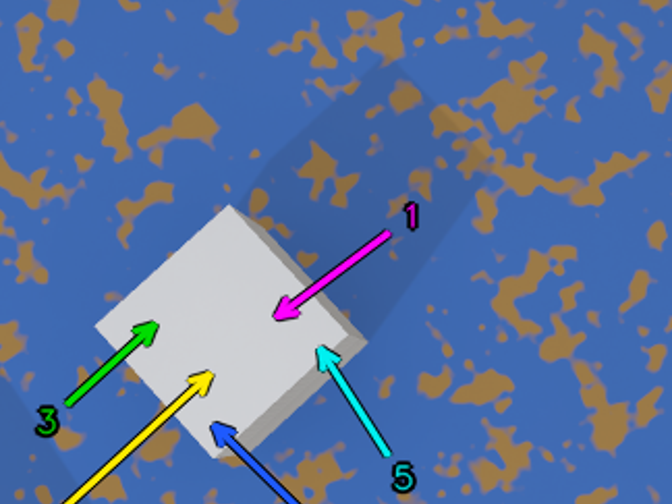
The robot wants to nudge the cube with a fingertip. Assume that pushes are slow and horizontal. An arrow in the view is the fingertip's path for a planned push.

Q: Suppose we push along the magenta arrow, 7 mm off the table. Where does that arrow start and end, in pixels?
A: From (387, 233) to (277, 316)

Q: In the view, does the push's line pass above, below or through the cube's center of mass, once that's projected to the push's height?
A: Through it

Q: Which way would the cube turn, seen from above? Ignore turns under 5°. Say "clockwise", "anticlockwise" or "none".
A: none
